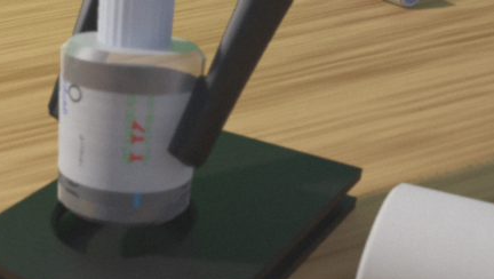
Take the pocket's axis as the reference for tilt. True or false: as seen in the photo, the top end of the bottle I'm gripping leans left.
False
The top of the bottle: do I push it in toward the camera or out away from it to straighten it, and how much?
In toward the camera, 8.8 degrees
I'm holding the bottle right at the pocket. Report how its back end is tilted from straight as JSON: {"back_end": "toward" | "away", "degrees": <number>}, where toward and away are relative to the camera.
{"back_end": "away", "degrees": 8.8}
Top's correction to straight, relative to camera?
8.8° toward the camera.
